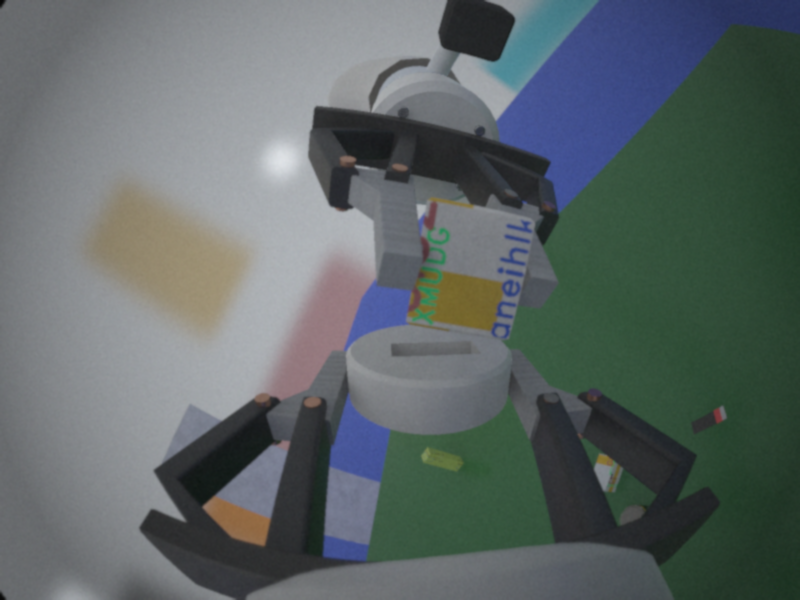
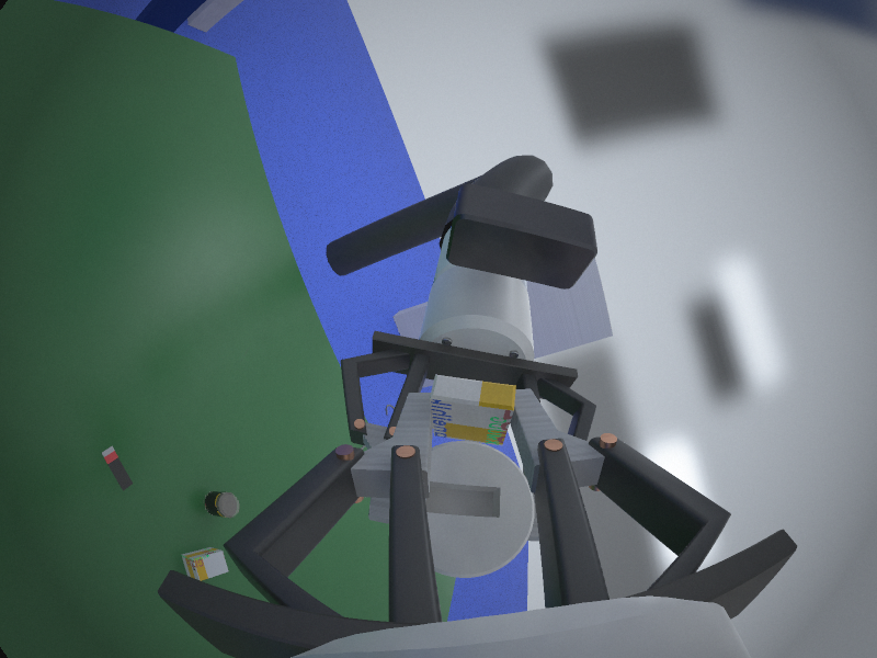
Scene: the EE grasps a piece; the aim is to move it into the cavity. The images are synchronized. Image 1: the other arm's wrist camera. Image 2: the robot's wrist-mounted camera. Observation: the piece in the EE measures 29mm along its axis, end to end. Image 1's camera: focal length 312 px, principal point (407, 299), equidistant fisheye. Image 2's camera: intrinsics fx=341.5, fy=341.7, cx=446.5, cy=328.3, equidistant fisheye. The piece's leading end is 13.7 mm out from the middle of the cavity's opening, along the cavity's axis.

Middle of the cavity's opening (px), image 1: (434, 348)
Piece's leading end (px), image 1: (456, 328)
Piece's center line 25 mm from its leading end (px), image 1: (477, 225)
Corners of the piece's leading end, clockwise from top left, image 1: (410, 316), (497, 331), (503, 340), (409, 324)
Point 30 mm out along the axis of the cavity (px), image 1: (435, 255)
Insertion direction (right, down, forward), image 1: [0.01, 0.98, 0.20]
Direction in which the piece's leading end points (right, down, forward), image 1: [-0.17, 0.96, 0.24]
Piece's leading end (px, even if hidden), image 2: (469, 431)
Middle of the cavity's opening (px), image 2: (463, 500)
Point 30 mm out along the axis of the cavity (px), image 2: (483, 484)
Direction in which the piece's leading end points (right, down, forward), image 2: [0.02, 0.66, 0.76]
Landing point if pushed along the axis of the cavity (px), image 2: (462, 443)
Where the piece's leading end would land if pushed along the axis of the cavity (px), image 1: (453, 379)

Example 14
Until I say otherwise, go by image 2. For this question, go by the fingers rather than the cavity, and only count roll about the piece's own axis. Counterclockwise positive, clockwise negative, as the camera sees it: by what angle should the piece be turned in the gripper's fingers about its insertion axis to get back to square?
12°

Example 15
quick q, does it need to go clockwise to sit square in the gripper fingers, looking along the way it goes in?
no

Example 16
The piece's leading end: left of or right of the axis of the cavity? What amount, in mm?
Left, 0.1 mm

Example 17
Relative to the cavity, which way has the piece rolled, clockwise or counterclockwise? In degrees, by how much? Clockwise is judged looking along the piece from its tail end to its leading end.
Clockwise, 6°

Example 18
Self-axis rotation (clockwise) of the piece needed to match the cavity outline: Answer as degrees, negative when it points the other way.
-6

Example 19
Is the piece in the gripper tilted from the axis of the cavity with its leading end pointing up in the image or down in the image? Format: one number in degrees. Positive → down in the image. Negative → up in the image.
3

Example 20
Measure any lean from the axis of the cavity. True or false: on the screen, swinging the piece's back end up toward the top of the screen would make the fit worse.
True

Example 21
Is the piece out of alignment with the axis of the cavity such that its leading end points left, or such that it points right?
Right

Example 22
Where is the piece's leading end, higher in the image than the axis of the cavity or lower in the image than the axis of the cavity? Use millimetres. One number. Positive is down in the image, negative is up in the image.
-23.2

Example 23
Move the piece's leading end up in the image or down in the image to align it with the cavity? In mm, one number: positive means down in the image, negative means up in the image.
23.2
